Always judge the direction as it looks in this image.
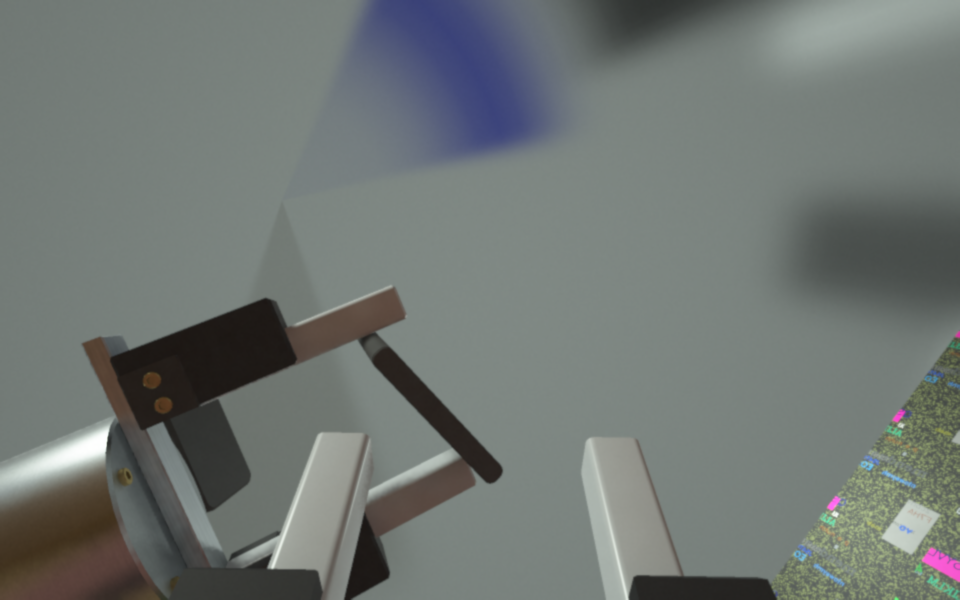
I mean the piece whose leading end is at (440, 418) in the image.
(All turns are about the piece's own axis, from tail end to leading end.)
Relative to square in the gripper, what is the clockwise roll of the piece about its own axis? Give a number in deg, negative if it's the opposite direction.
-19.9
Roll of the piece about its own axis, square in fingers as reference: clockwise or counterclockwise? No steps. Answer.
Counterclockwise
